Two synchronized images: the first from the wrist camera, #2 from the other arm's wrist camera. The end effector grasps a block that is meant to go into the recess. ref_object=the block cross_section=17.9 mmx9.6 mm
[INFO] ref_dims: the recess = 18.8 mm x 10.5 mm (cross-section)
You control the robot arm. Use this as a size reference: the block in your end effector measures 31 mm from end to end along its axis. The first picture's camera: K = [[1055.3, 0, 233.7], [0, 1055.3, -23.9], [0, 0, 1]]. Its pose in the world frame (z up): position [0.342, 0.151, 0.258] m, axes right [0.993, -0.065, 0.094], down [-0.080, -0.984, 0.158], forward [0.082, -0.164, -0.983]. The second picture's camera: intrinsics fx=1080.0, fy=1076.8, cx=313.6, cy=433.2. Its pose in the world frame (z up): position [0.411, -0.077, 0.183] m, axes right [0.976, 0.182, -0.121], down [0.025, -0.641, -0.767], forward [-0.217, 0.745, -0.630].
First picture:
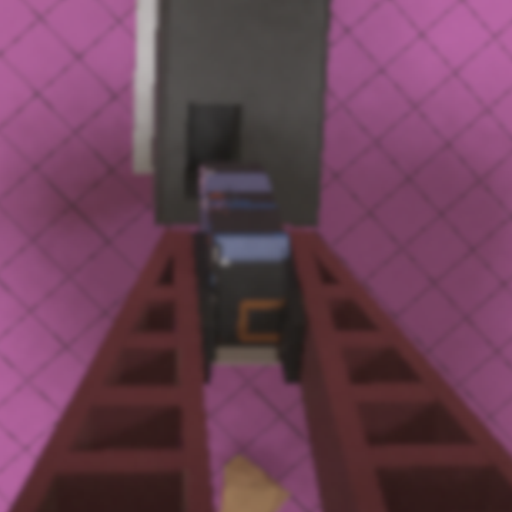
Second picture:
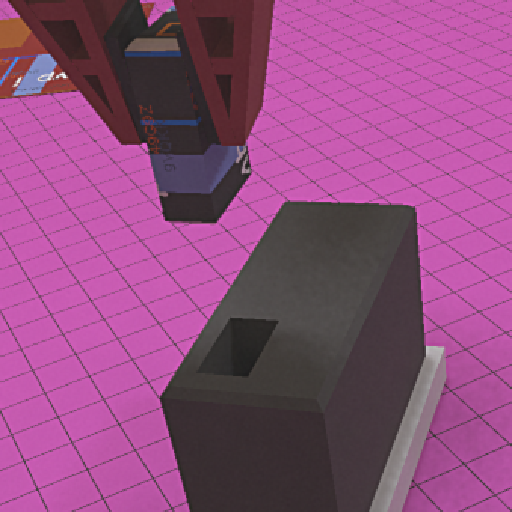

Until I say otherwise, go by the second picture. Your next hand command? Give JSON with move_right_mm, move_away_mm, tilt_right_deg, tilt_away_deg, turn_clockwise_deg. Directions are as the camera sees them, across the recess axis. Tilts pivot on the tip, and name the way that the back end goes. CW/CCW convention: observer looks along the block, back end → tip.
{"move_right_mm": -0.1, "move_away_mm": 0.2, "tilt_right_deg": 0, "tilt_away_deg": 0, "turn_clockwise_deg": 0}

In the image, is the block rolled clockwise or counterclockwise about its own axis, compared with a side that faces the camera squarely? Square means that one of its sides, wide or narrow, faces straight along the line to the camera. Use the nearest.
Clockwise
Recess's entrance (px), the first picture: [213, 151]
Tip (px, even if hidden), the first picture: [228, 214]
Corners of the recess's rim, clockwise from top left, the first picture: [187, 102], [242, 103], [238, 199], [183, 198]
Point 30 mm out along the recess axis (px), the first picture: [226, 211]
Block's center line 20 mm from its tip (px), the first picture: [241, 268]
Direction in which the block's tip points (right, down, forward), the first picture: [-0.09, -0.16, 0.98]
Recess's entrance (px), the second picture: [238, 346]
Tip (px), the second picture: [210, 201]
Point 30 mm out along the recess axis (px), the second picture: [210, 206]
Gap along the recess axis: 31.1 mm
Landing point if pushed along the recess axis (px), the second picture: [239, 346]
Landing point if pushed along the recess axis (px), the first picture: [214, 152]
